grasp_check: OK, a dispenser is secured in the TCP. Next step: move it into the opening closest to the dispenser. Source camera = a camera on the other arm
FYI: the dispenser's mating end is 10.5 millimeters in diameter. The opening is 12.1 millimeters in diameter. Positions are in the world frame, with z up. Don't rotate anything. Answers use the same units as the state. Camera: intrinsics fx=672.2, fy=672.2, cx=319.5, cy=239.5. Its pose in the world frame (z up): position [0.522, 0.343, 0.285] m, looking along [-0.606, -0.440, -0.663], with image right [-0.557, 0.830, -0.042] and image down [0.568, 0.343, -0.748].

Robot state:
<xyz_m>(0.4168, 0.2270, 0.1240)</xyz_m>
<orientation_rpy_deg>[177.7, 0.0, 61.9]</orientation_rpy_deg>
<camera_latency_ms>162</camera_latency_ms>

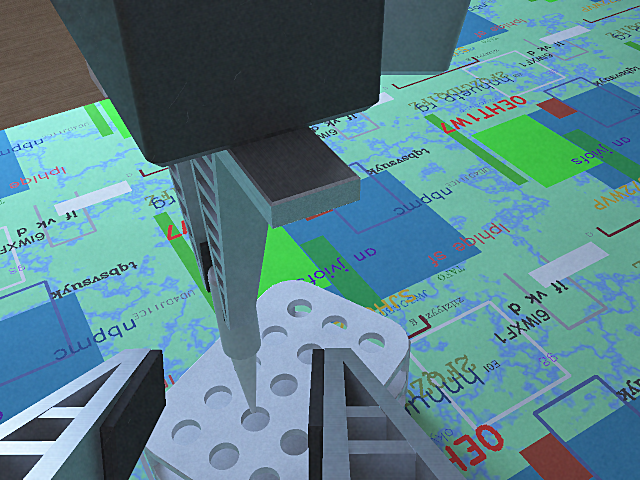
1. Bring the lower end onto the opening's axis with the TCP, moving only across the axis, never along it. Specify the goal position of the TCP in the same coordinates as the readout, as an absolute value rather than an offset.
(0.4141, 0.2244, 0.1240)
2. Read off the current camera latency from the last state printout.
162 ms
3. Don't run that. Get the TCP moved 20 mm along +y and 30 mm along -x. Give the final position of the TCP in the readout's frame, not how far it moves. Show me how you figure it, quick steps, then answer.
Now at (0.4168, 0.2270, 0.1240)
Move by (-0.0300, 0.0200, 0.0000)
x: 0.4168 - 0.0300 = 0.3868
y: 0.2270 + 0.0200 = 0.2470
z: 0.1240 + 0.0000 = 0.1240
Final answer: (0.3868, 0.2470, 0.1240)
